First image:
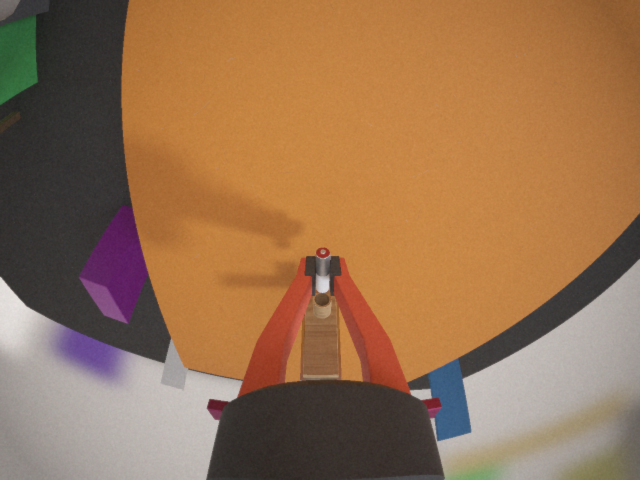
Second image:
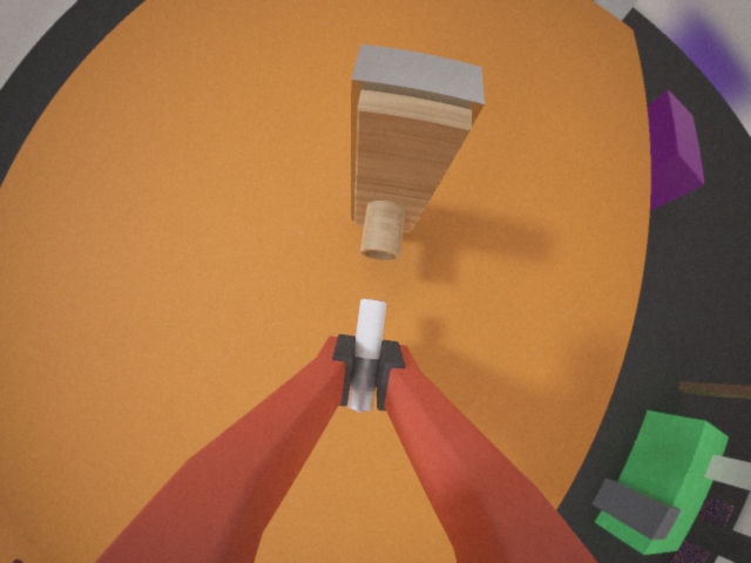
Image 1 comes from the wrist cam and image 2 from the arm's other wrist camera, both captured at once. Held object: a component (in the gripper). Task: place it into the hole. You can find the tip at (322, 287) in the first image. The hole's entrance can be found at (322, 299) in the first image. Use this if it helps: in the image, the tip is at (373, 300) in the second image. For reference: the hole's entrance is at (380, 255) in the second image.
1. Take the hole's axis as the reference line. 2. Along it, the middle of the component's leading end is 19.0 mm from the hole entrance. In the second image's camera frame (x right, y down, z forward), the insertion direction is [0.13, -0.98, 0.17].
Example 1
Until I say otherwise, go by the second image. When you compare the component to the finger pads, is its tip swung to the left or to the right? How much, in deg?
0°
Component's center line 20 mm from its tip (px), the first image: (322, 273)
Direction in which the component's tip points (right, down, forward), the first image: [0.00, 0.69, 0.73]
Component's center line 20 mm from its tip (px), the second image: (367, 350)
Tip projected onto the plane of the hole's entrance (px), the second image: (379, 255)
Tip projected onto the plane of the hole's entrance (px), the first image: (322, 299)
